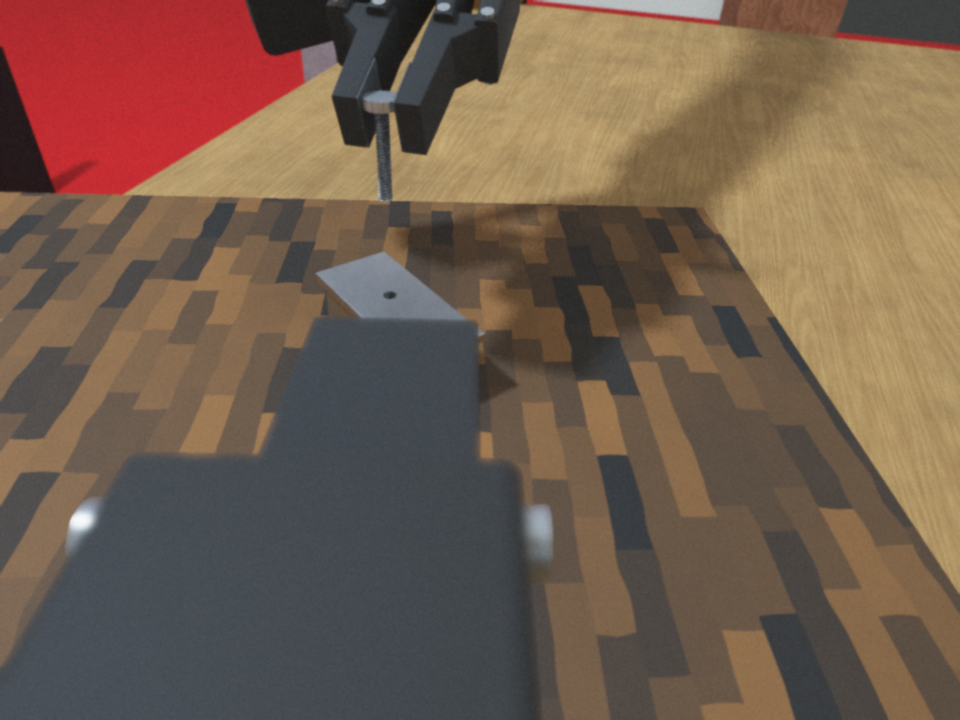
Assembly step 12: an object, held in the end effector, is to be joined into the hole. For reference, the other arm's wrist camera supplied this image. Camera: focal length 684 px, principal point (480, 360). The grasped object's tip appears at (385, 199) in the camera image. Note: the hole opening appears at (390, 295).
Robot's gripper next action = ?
It's lined up and straight, so guide it straight in.
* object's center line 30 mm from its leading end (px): (381, 112)
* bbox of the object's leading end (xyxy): [378, 196, 392, 202]
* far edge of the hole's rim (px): (389, 291)
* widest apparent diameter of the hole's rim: 14 px
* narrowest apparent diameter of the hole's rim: 8 px
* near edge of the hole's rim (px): (390, 298)
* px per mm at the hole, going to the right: 2.6
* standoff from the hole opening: 40 mm
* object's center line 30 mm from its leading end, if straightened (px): (381, 112)
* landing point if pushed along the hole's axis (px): (389, 295)
